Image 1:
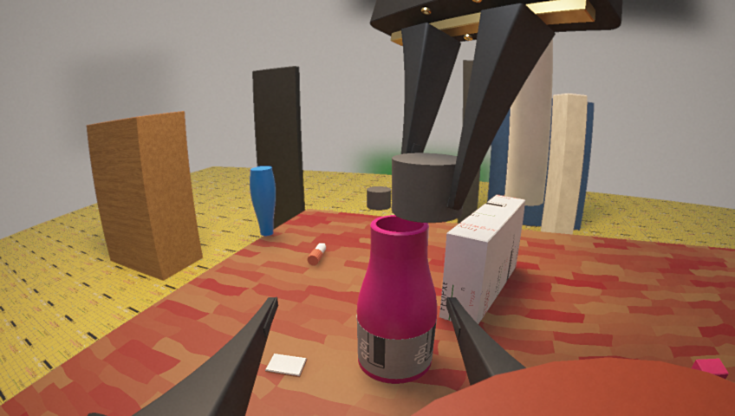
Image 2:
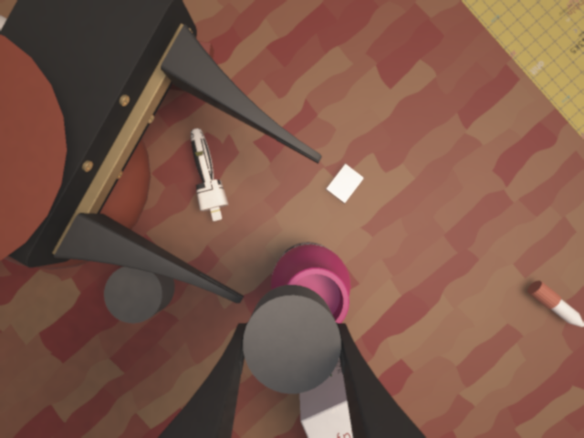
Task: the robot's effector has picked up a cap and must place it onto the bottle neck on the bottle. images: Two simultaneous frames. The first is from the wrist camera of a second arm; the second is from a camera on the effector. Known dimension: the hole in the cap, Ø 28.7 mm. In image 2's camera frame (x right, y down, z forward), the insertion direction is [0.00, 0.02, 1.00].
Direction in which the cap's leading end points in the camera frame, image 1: [0.01, 0.96, 0.29]
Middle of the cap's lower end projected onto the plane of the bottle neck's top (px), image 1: (426, 226)
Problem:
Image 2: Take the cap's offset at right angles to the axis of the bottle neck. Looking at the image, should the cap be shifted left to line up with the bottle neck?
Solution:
No
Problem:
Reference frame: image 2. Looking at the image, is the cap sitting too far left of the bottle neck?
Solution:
Yes
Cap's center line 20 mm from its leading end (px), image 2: (291, 340)
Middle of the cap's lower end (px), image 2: (291, 325)
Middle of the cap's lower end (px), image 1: (426, 211)
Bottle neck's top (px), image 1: (399, 223)
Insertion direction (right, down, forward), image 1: [0.01, 0.96, 0.29]
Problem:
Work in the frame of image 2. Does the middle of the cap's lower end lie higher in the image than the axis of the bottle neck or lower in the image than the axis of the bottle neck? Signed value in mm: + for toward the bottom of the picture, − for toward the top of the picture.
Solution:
8.2
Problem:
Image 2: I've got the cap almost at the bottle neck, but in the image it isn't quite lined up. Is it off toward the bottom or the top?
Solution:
bottom
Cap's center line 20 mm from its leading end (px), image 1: (428, 168)
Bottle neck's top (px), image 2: (315, 301)
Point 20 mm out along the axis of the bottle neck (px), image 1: (400, 182)
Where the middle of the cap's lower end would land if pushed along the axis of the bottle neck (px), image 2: (291, 321)
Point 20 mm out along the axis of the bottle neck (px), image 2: (319, 311)
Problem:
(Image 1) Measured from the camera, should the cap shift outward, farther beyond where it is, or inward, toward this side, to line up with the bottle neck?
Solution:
Outward
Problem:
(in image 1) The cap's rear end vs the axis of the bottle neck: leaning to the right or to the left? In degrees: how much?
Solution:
0 degrees
